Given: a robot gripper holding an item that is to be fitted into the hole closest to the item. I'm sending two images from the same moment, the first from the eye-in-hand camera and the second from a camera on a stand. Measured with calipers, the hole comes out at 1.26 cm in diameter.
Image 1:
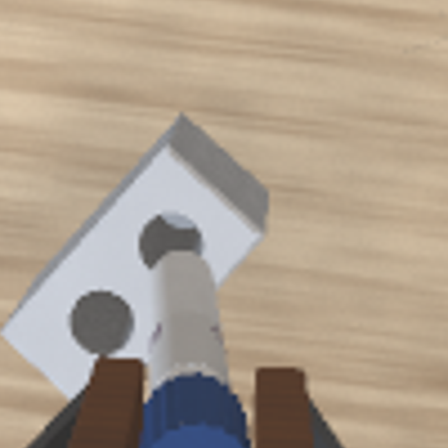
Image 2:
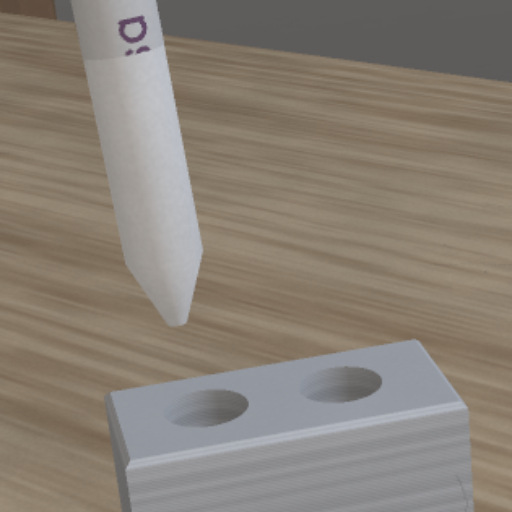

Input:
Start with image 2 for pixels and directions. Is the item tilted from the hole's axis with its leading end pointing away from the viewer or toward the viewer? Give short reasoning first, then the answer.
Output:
Leading end at (177, 323)
30 mm back along its center line: (137, 119)
If it were straight, that would be at (150, 122)
The difference has a component of 5.6 px away from the viewer
At about 2.03 px/mm, that's 5.6 / 2.03 = 2.8 mm
Its rear end leans asin(2.8 / 30) = 5° that way, so its leading end points toward the viewer
Answer: Toward

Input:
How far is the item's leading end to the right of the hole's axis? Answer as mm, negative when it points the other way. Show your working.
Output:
Leading end at (177, 323), hole at (206, 408)
Gap along the axis ≈ 13.3 mm
Pushed straight in, it lands at (188, 405)
Its miss has a component of 17.1 px to the left
Scale that way ≈ 6.79 px/mm
Offset = 17.1 / 6.79 = 2.5 mm
Answer: -2.5

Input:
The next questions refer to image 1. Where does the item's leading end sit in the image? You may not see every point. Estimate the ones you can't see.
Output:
(180, 263)

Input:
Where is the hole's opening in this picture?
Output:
(171, 245)

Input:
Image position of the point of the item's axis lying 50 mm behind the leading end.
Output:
(189, 376)

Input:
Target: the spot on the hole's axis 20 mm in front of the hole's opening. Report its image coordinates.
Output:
(160, 276)

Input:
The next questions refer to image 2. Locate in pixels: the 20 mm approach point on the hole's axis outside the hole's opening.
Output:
(189, 282)

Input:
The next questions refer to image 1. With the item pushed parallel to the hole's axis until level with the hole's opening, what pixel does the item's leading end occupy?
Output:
(186, 243)

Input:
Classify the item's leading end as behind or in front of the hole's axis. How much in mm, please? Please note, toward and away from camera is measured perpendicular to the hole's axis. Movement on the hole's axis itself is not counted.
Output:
In front, 1.3 mm

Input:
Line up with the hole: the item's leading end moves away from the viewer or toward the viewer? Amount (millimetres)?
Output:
Away, 1.3 mm
